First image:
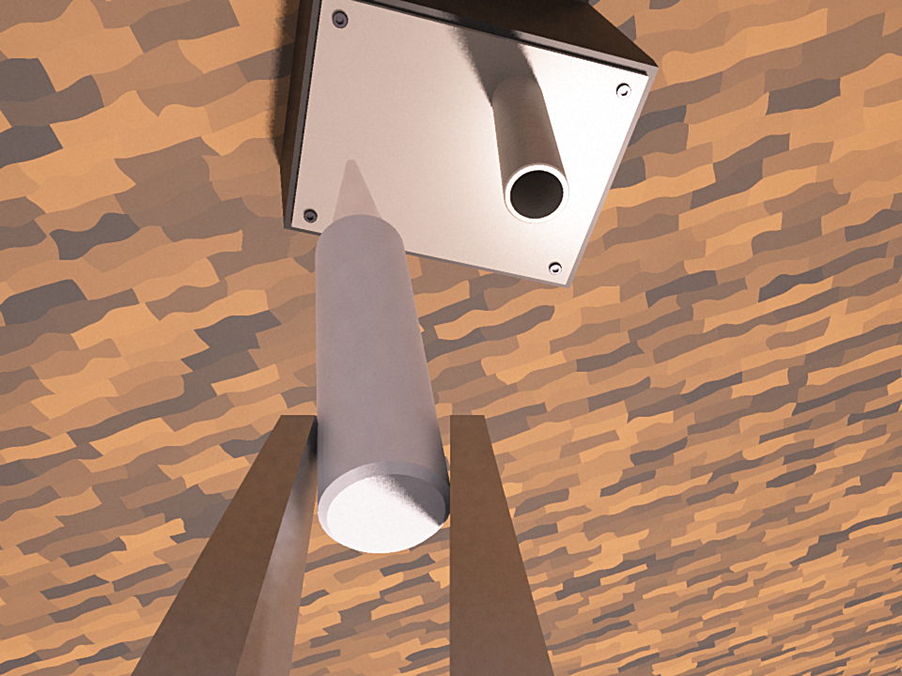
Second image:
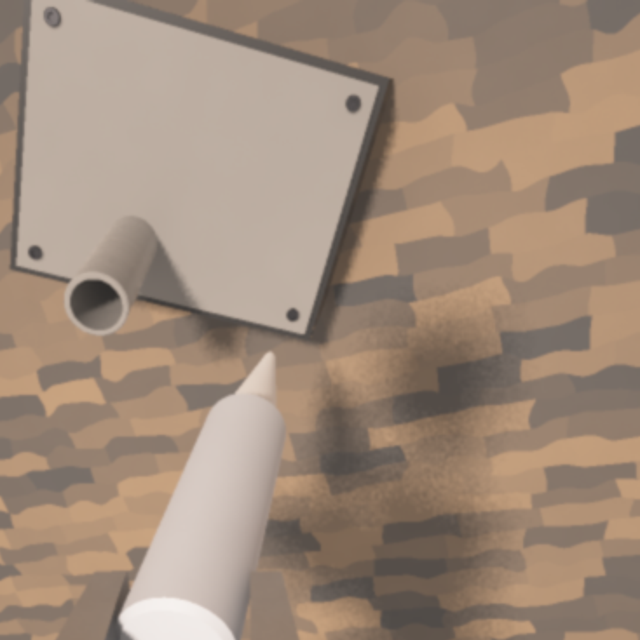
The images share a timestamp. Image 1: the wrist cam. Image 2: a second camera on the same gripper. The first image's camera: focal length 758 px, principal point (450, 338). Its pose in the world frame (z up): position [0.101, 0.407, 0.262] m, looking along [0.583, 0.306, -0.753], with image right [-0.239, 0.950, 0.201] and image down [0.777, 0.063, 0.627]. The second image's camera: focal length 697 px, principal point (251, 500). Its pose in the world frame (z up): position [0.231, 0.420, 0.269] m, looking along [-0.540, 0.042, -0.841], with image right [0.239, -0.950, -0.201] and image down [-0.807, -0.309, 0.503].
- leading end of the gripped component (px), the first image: (351, 164)
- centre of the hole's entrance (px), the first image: (536, 194)
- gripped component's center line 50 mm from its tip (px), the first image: (364, 295)
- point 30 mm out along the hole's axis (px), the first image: (550, 264)
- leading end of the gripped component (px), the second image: (270, 357)
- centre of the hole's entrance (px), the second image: (96, 305)
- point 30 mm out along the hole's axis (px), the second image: (68, 354)
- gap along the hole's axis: 6.4 mm
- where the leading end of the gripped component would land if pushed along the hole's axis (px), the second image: (269, 346)
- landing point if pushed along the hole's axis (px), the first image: (354, 152)
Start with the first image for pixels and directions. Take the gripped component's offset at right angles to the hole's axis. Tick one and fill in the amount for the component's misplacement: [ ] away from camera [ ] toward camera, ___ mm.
Toward camera, 9.7 mm
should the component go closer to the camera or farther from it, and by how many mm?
farther from the camera, 9.7 mm
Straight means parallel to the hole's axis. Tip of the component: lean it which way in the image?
Right
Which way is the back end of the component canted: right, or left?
It's canted right.
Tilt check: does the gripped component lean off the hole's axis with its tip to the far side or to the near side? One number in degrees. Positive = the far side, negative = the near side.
-0.1
